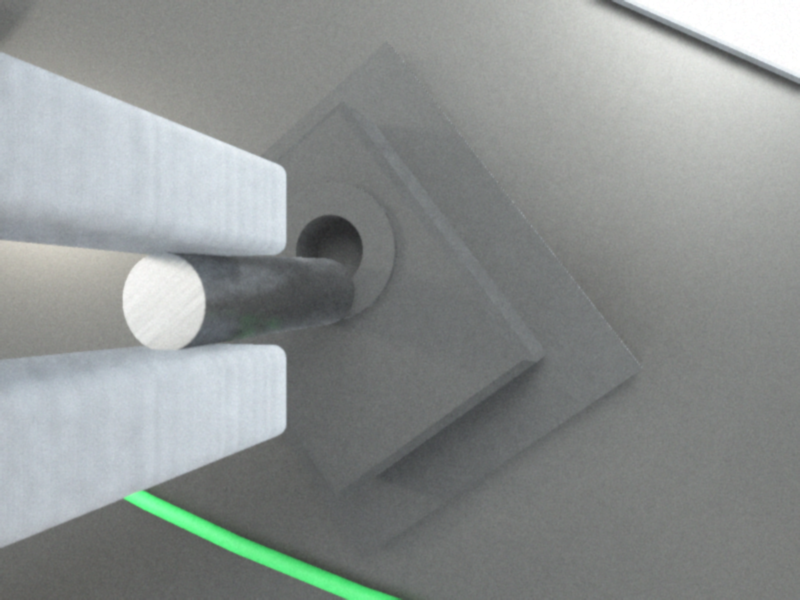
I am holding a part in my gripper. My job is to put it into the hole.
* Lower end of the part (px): (324, 291)
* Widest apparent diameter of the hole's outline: 73 px
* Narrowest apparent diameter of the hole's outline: 67 px
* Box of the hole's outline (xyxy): [295, 214, 363, 287]
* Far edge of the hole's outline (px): (295, 248)
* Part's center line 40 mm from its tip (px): (180, 301)
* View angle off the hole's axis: 24°
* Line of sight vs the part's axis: 26°
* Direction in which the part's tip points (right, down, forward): [0.33, -0.04, 0.94]
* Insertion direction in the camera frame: [0.30, 0.00, 0.95]
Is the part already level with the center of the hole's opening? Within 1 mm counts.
Yes
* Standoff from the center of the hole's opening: 0.5 mm
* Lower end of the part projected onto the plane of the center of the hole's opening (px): (325, 291)
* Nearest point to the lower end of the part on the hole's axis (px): (327, 250)
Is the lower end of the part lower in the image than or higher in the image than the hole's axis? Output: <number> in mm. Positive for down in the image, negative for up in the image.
+7.2
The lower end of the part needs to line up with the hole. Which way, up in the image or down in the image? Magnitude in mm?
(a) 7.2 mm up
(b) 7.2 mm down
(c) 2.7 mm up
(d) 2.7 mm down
a
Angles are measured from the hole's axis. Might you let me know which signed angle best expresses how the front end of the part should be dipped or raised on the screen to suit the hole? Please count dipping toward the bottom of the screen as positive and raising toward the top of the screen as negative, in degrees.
+3°
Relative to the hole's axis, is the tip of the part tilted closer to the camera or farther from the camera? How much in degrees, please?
Closer, 2°
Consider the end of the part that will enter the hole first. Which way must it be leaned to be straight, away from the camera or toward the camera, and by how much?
Away from the camera, 2°
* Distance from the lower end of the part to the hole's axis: 7.2 mm
